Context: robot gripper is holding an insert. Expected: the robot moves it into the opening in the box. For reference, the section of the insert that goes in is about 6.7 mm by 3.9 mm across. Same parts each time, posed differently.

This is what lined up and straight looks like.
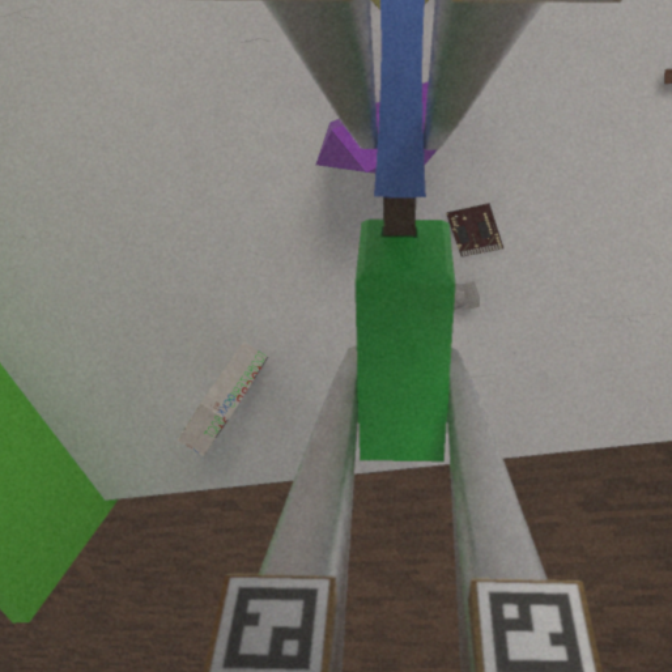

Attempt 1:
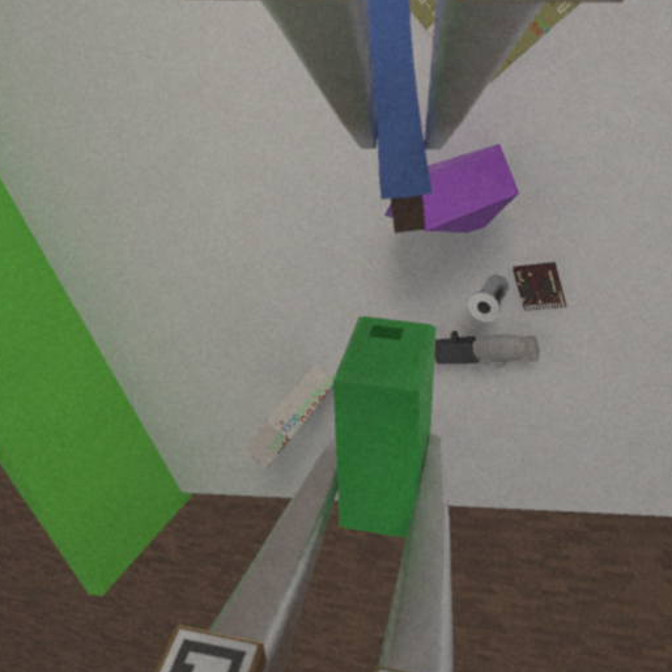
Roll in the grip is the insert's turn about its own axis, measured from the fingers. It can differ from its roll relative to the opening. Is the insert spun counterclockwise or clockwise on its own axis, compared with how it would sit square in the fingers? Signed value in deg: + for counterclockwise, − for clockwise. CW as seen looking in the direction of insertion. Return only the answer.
+5
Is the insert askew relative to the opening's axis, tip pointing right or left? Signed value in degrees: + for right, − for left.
+6
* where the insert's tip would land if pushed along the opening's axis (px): (406, 337)

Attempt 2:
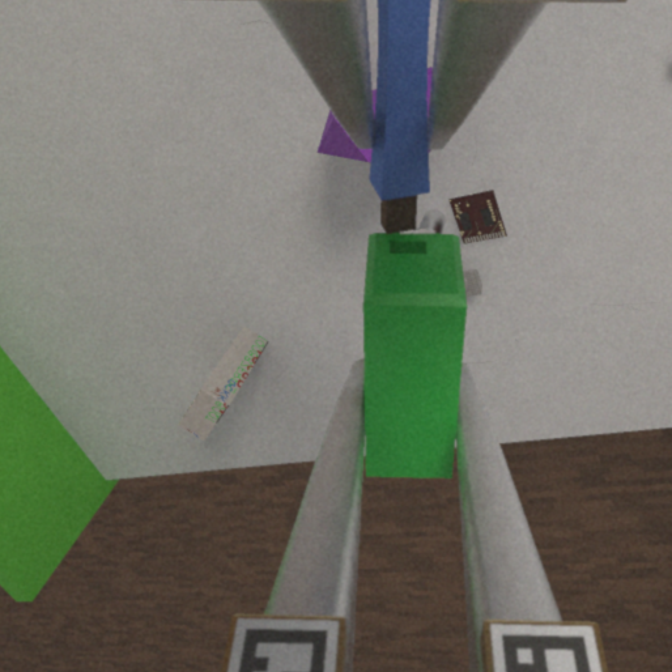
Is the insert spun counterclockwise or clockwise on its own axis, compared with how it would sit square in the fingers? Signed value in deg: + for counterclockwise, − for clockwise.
+19
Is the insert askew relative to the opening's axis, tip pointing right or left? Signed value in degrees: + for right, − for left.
0
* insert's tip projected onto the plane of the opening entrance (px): (398, 228)

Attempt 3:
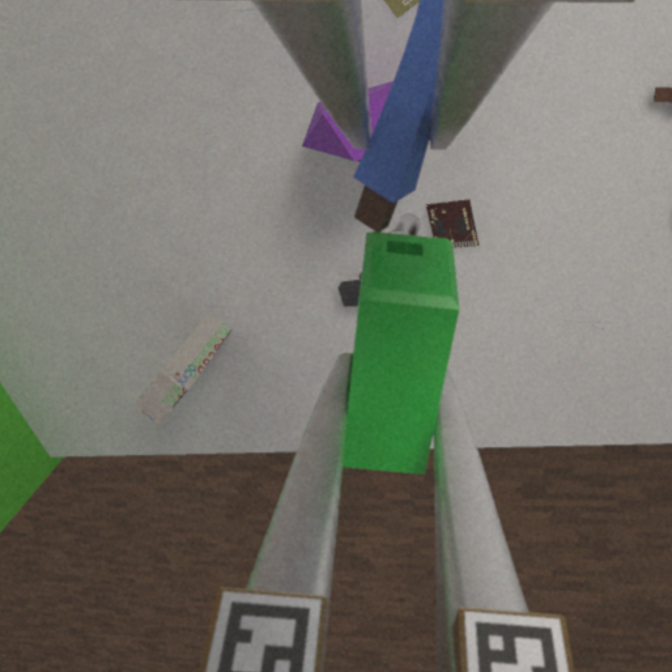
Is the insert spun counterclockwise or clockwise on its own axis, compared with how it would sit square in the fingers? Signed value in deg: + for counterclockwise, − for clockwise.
-32
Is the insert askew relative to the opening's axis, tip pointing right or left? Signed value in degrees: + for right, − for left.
-11
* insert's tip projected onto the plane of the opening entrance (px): (369, 235)

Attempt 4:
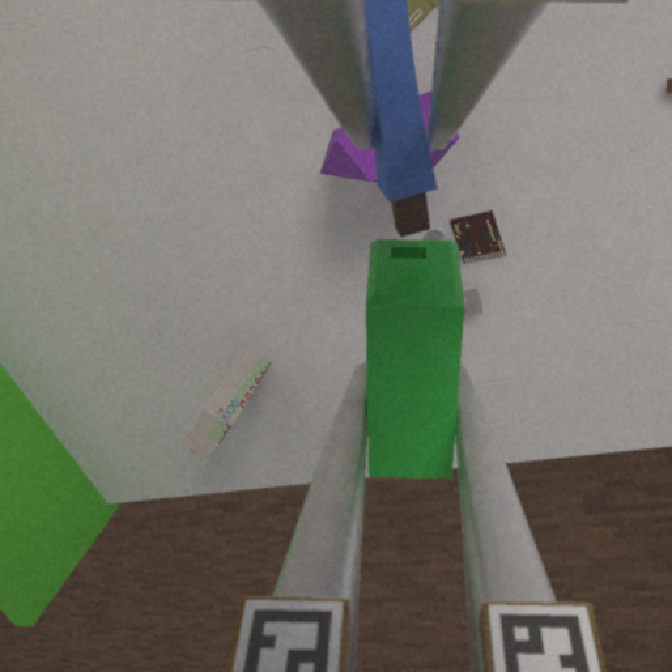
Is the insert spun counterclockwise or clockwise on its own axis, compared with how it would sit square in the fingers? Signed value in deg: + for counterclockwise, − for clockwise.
+17
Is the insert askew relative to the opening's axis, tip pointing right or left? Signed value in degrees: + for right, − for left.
+8
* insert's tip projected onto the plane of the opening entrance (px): (412, 250)

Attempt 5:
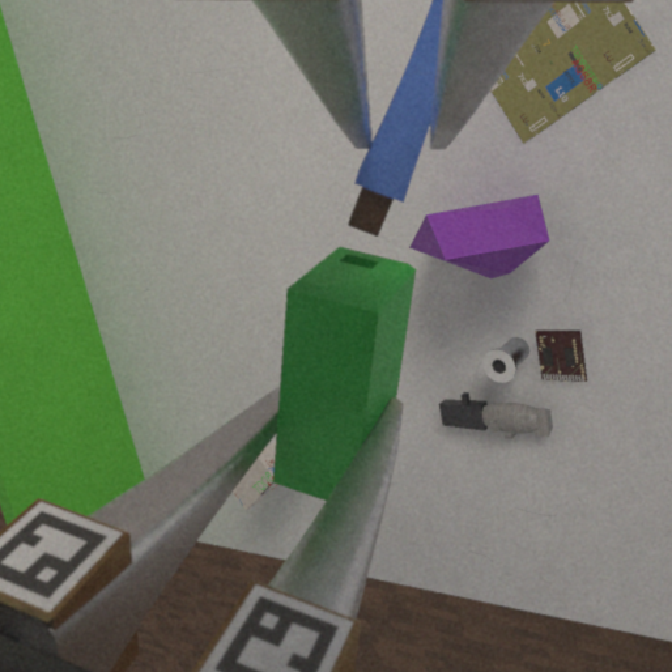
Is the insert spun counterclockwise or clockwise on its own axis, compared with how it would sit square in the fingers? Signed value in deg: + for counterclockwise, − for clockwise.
-3
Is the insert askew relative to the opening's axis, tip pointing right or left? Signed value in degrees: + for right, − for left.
-14
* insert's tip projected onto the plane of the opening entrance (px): (359, 263)
